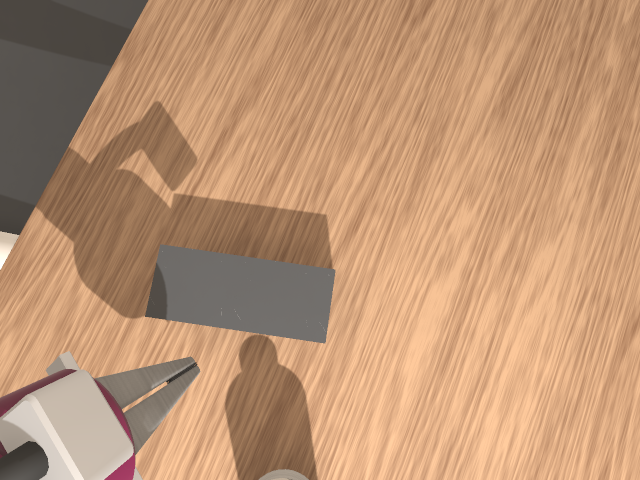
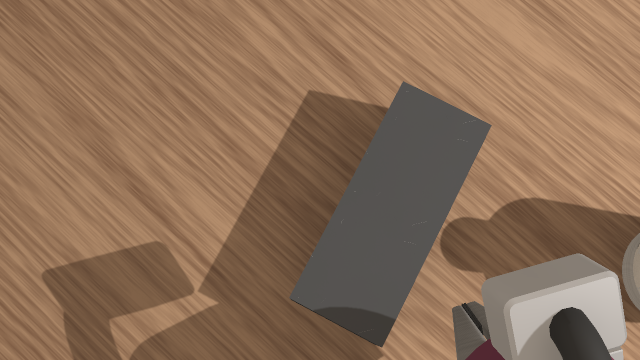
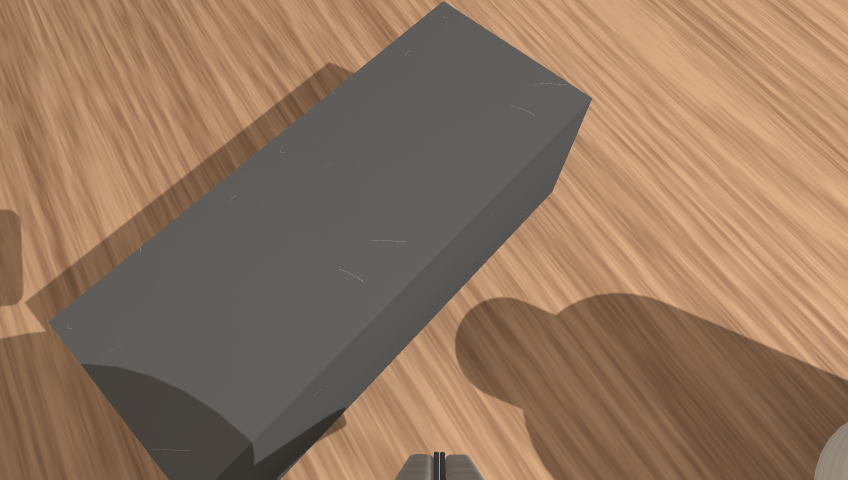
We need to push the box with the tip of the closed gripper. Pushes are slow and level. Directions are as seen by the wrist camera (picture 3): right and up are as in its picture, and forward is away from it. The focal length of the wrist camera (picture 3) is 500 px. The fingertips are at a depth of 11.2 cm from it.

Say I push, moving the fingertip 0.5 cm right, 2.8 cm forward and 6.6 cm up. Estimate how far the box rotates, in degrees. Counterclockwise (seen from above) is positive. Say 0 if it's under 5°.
15
